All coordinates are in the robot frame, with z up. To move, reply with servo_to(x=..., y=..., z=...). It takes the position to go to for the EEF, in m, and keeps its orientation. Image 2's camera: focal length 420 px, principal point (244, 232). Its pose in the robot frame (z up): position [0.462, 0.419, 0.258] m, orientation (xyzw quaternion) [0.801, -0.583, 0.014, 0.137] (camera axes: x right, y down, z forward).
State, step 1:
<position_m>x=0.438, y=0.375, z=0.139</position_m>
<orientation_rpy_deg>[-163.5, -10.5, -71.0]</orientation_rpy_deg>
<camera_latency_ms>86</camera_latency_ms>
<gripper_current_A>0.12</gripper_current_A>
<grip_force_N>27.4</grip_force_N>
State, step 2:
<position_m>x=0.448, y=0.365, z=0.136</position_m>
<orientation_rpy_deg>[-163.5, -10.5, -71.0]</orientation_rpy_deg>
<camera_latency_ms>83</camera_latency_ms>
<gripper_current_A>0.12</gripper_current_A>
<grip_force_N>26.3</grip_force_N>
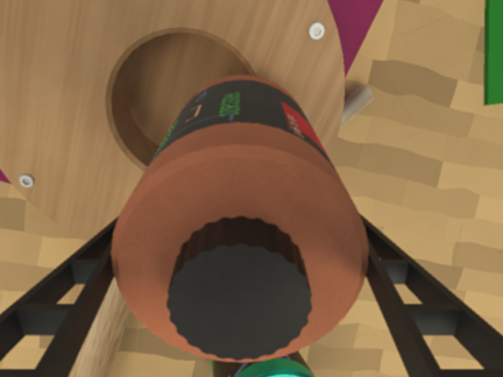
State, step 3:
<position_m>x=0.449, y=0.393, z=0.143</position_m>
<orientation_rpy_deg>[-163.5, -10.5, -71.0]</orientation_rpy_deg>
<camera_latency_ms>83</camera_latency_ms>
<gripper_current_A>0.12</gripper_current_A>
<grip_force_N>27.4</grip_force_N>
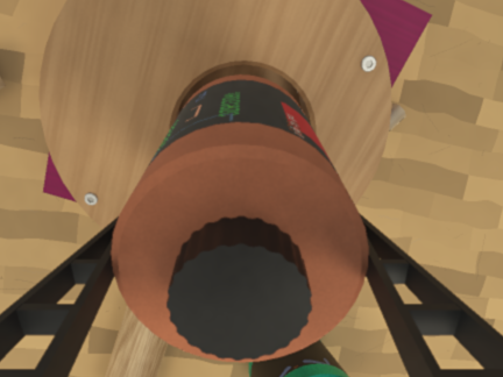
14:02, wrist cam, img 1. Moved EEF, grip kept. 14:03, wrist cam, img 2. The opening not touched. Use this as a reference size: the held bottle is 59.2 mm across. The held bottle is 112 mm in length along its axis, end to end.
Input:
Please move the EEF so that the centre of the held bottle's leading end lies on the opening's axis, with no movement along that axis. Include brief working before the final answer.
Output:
Now at x=0.449, y=0.393, z=0.143
Move by x=0.000, y=-0.001, z=0.000
x: 0.449 + 0.000 = 0.449
y: 0.393 - 0.001 = 0.392
z: 0.143 + 0.000 = 0.143
Final answer: servo_to(x=0.449, y=0.392, z=0.143)

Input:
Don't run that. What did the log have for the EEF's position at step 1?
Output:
x=0.438, y=0.375, z=0.139
